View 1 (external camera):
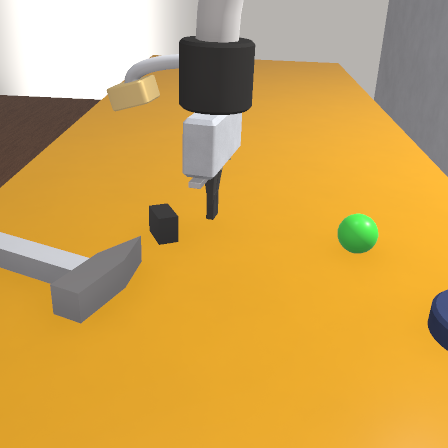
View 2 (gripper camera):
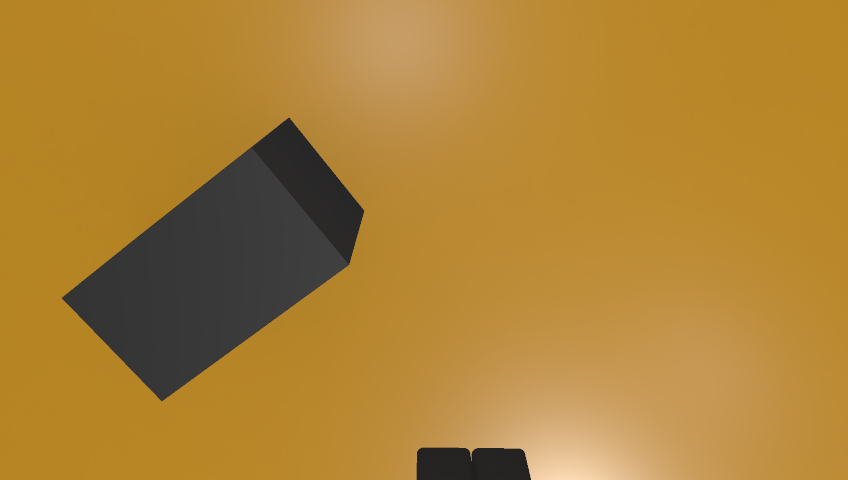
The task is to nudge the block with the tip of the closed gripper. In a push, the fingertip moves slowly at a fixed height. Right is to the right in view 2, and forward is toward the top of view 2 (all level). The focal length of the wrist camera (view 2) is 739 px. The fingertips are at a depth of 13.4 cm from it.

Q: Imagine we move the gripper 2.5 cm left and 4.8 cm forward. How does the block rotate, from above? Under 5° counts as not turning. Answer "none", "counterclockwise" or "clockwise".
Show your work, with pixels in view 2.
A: The push goes from [470, 466] to [320, 210].
In view 2, it goes mostly up.
The center of mass is at [229, 249]. Projected to the push's height, it's at [233, 245].
The push's line passes right of the center of mass.
Pushing up, right of the center of mass, turns it counterclockwise.
Answer: counterclockwise
